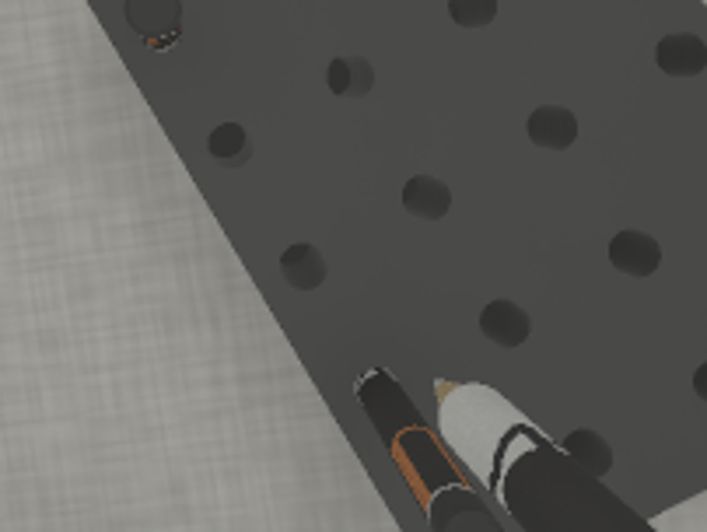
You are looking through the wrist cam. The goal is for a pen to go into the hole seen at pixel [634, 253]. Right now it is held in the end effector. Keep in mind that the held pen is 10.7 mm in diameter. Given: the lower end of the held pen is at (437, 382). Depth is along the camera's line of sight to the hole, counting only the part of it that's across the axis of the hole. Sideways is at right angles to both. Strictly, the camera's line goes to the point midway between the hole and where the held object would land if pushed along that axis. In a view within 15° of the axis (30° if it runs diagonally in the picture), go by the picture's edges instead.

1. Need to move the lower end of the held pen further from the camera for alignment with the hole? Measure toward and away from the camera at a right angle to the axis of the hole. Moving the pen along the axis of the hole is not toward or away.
yes

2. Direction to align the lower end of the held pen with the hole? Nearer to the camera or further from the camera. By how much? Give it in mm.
further, 56.1 mm

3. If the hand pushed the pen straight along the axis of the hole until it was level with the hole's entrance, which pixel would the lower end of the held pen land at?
(343, 271)

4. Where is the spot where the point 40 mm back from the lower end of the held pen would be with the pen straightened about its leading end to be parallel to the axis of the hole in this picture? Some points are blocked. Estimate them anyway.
(525, 486)

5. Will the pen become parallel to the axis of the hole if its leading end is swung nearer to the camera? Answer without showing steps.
no
